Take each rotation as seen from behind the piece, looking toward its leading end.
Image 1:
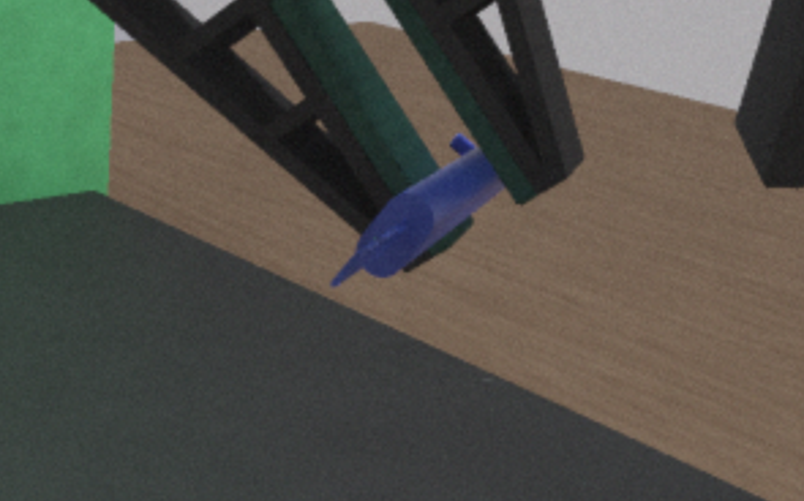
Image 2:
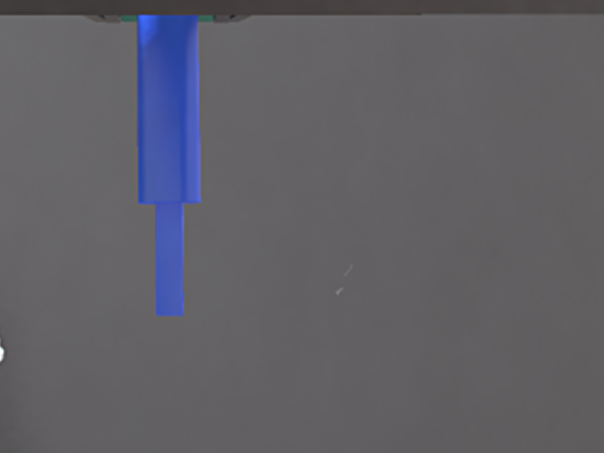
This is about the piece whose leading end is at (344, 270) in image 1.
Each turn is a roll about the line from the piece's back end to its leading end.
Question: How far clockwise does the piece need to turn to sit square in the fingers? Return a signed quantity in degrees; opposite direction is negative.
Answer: -18
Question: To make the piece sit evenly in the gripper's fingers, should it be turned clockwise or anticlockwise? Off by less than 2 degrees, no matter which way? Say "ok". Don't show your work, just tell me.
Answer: Anticlockwise
